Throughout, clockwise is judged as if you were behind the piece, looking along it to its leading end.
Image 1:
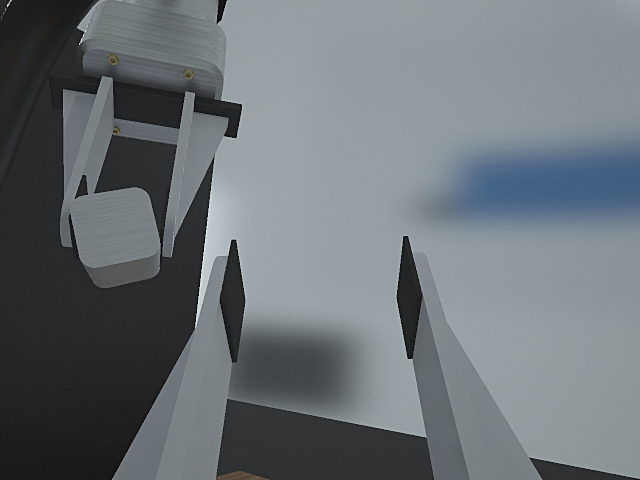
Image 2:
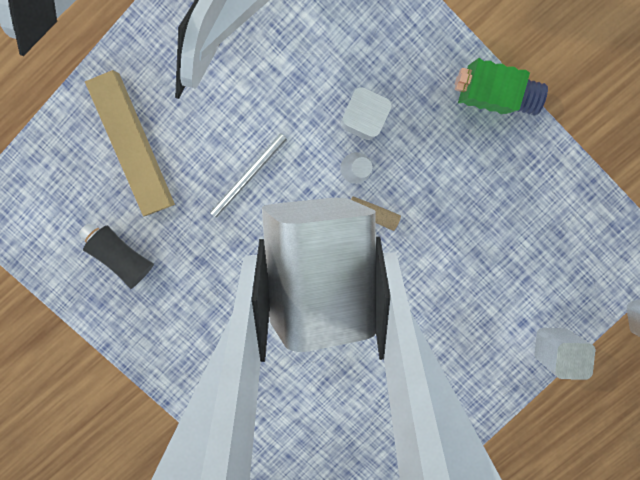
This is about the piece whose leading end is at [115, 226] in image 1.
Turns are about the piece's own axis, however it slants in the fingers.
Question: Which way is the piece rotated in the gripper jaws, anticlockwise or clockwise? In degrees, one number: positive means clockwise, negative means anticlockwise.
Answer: 19
